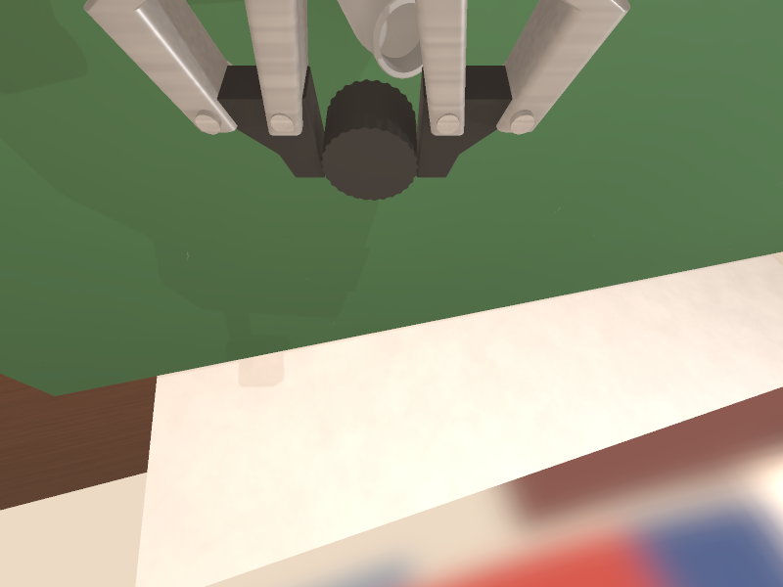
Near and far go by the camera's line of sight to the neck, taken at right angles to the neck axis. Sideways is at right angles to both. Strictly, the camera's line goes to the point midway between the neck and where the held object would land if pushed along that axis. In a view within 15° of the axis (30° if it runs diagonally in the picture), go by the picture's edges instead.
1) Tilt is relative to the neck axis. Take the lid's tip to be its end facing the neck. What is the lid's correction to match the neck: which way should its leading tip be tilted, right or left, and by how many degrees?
Left, 18 degrees
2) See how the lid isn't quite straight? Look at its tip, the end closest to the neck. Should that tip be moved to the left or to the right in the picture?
Left
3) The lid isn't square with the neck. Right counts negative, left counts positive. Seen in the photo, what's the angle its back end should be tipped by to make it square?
-18°
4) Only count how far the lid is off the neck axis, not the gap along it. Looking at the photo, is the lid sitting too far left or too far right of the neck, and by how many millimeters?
Too far left, 17.4 mm
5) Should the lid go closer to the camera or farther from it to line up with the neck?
Closer
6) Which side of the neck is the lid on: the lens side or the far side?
the far side
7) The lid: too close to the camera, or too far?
Too far
